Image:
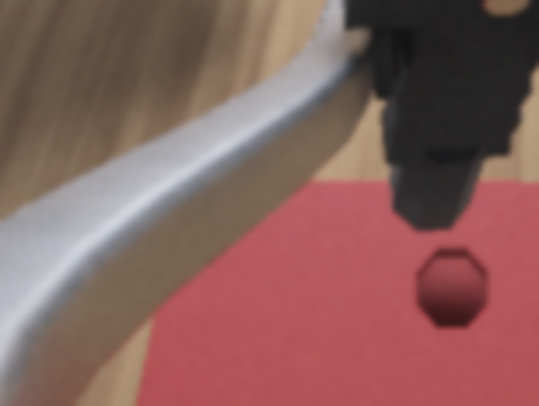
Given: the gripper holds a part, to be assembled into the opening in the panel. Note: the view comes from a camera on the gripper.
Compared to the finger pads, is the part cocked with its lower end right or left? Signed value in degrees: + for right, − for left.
-9
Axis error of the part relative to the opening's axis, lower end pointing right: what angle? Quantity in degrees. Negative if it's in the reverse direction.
-5
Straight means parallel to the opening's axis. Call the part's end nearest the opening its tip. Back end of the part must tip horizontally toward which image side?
Left
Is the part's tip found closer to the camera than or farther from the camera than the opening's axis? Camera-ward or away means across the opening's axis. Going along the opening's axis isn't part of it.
farther
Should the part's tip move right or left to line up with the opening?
right
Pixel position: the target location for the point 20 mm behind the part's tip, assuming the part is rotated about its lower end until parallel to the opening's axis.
(433, 135)
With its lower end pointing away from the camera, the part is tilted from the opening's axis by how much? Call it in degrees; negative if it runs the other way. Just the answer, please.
-6
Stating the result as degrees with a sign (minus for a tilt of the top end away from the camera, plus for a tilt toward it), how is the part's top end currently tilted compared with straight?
-6°
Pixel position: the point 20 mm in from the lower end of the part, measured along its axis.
(448, 122)
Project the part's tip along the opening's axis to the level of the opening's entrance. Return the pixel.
(423, 271)
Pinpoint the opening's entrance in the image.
(452, 288)
